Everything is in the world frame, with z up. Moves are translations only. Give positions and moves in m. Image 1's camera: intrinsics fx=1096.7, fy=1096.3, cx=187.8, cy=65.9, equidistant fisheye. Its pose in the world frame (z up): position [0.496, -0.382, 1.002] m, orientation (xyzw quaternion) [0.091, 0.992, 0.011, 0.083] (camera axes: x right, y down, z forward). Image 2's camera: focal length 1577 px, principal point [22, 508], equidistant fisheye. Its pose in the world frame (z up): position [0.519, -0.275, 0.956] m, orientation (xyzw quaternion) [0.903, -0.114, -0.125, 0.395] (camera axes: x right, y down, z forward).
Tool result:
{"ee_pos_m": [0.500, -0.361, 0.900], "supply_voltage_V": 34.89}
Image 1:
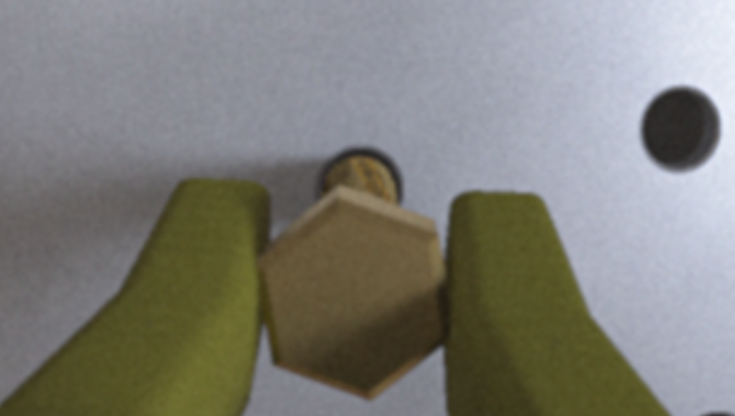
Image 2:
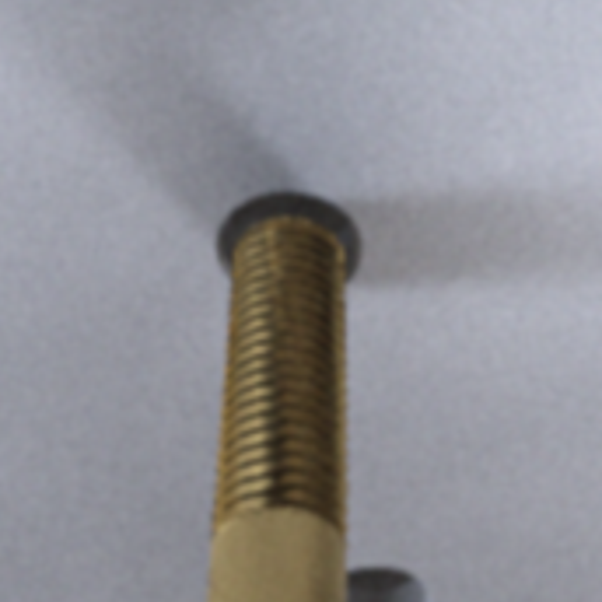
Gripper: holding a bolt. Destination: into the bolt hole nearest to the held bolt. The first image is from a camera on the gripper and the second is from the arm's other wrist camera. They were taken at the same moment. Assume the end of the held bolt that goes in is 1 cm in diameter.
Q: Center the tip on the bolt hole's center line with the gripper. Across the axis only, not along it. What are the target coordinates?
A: [0.500, -0.361, 0.900]
